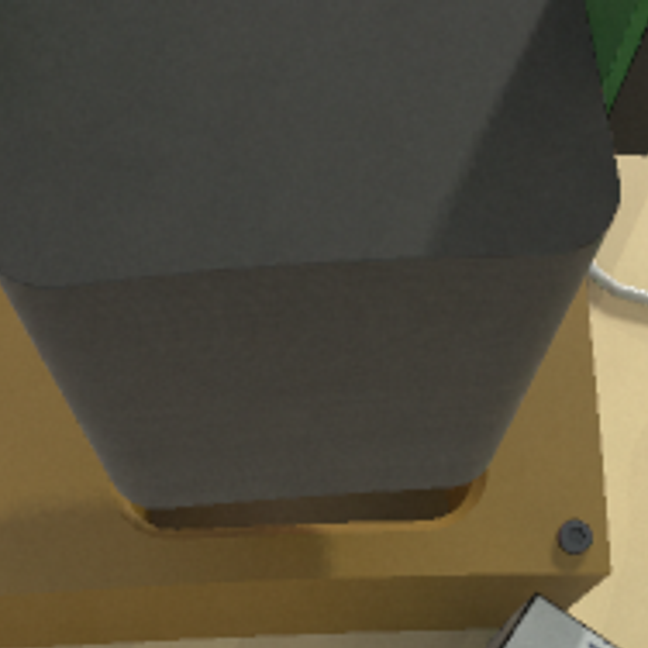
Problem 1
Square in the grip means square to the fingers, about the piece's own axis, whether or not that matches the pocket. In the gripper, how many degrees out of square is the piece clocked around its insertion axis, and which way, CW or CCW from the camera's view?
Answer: 2° CCW
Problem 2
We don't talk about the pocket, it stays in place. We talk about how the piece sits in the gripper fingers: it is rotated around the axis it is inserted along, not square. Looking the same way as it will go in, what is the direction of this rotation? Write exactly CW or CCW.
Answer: CCW
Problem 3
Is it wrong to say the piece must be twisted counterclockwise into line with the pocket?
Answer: Yes
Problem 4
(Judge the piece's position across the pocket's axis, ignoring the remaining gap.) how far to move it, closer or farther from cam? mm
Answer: farther, 3.4 mm
